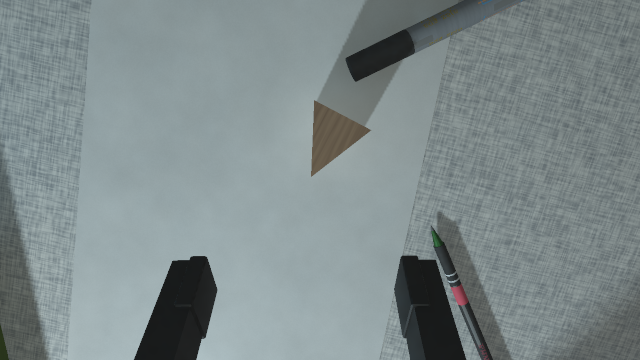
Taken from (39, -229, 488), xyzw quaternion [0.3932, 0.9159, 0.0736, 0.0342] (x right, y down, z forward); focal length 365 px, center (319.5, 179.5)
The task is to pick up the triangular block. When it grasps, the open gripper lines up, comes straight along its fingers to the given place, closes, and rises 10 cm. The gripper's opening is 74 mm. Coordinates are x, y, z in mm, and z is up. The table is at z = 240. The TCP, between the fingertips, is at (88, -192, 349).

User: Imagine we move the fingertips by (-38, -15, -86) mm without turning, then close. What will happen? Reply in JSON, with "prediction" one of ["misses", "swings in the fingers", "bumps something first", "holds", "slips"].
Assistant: {"prediction": "holds"}

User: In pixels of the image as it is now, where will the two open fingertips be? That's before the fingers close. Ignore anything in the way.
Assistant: (275, 158) and (395, 158)

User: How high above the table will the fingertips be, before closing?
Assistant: 23 mm

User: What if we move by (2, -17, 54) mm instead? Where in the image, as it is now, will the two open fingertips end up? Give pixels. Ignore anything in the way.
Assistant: (94, 322) and (388, 322)

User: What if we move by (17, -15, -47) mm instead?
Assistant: (195, 240) and (335, 240)

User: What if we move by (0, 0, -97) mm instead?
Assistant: (255, 212) and (366, 212)

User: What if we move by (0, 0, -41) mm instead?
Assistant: (236, 240) and (380, 240)

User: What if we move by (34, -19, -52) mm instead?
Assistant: (174, 254) and (308, 253)

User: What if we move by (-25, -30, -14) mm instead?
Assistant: (208, 173) and (383, 172)

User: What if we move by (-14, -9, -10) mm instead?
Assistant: (224, 226) and (399, 225)

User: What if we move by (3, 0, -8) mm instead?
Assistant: (213, 271) and (387, 270)
